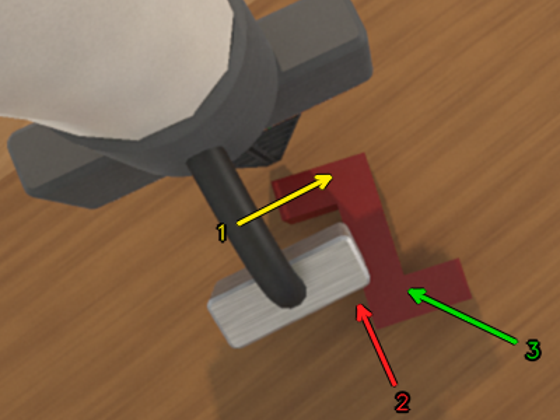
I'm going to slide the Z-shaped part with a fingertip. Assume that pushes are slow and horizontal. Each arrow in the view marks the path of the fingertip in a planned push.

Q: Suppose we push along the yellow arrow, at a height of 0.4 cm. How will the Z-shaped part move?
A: It slides, and turns clockwise by about 25° (seen from above).
